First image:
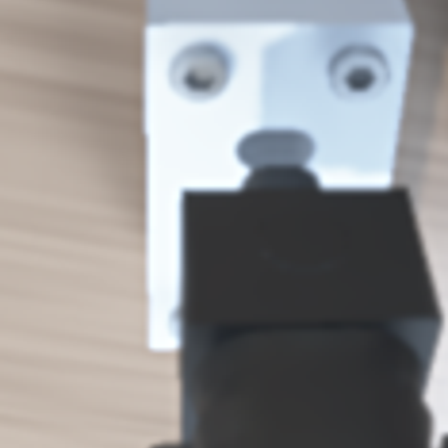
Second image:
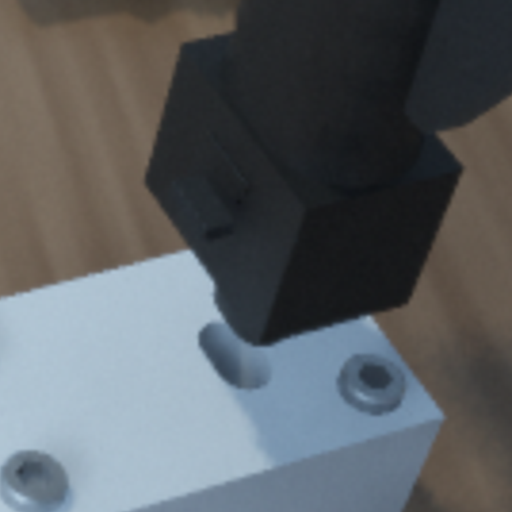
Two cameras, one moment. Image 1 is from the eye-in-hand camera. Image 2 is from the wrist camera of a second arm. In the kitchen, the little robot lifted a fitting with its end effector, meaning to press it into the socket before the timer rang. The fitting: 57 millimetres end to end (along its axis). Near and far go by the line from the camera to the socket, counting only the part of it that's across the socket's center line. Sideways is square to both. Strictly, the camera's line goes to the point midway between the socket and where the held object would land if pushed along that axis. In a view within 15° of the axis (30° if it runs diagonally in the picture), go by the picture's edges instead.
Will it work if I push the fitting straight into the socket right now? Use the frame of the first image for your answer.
Yes. It's lined up and straight, so slide it straight in.
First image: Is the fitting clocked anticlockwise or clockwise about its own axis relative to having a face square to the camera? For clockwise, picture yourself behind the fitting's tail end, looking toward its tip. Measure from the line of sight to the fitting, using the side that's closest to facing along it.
Clockwise
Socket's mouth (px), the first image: (275, 149)
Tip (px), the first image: (280, 184)
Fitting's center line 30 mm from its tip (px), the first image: (308, 397)
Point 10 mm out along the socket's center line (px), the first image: (283, 207)
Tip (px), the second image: (248, 314)
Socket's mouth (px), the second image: (235, 354)
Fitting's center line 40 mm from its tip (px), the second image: (351, 10)
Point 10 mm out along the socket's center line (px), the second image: (257, 288)
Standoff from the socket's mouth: 6.2 mm
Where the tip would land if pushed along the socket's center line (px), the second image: (235, 355)
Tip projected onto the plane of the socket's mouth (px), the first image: (275, 150)
